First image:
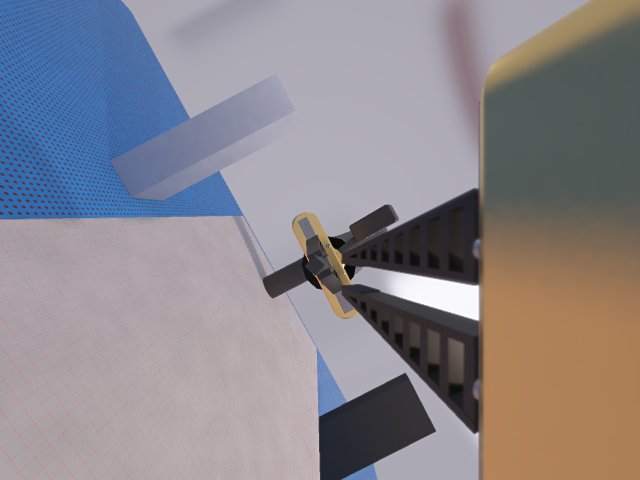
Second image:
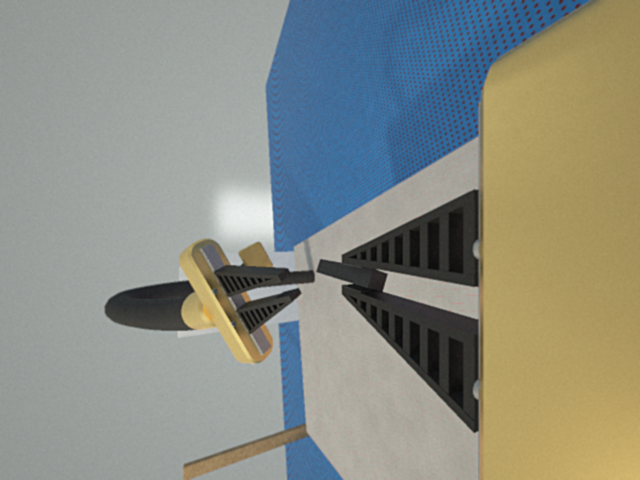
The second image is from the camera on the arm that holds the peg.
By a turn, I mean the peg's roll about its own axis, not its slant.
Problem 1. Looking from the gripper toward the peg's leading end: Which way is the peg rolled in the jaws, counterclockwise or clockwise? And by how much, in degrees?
Clockwise, 20 degrees

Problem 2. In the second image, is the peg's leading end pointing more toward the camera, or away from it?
Away

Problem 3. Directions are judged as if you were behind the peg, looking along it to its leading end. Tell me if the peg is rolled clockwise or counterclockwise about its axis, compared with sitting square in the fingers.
Clockwise

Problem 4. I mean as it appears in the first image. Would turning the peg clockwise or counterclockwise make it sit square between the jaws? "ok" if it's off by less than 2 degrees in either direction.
Clockwise

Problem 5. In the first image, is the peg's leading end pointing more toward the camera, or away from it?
Toward

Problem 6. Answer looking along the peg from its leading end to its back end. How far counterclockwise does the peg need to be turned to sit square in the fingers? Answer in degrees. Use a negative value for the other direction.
-20
